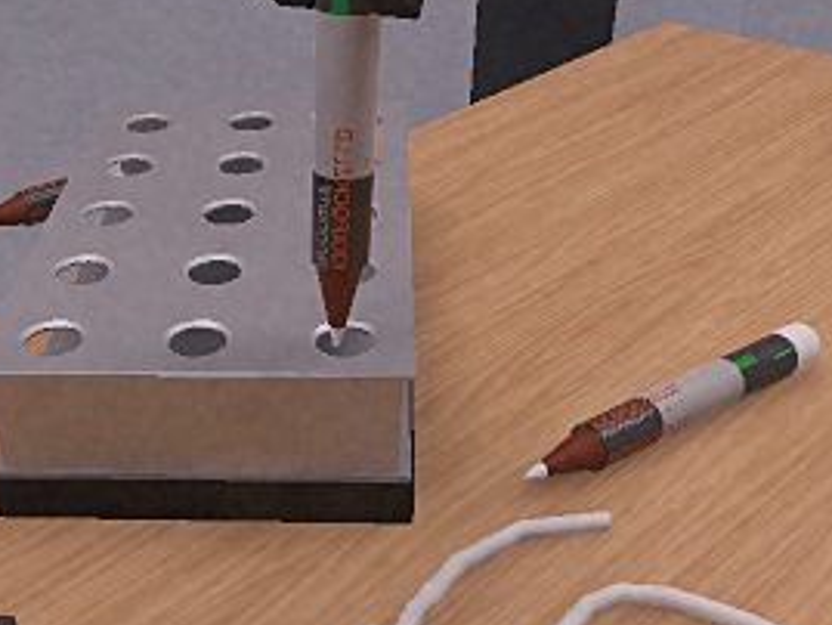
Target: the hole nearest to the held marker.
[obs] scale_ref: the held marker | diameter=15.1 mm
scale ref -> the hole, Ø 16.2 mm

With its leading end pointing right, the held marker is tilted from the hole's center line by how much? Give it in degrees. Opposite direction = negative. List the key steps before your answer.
Leading end at [336, 345]
50 mm back along its center line: [343, 157]
If it were straight, that would be at [335, 161]
The difference has a component of 8.5 px right
At about 4.2 px/mm, that's 8.5 / 4.2 = 2.0 mm
Its top leans asin(2.0 / 50) = 2° that way, so its leading end points left
So: -2
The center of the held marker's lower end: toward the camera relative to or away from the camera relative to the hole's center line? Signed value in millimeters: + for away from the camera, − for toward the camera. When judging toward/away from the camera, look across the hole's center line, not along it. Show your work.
Leading end at [336, 345], hole at [345, 338]
Gap along the axis ≈ 0.2 mm
Pushed straight in, it lands at [336, 346]
Its miss has a component of 7.7 px toward the camera
Scale that way ≈ 1.92 px/mm
Offset = 7.7 / 1.92 = 4.0 mm
So: -4.0
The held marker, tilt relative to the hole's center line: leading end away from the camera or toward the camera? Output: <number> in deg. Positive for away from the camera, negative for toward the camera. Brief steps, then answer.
Leading end at [336, 345]
50 mm back along its center line: [343, 157]
If it were straight, that would be at [335, 161]
The difference has a component of 3.8 px away from the camera
At about 1.65 px/mm, that's 3.8 / 1.65 = 2.3 mm
Its top leans asin(2.3 / 50) = 3° that way, so its leading end points toward the camera
So: -3
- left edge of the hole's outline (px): [315, 339]
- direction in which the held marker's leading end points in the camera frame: [0.00, 0.78, 0.62]
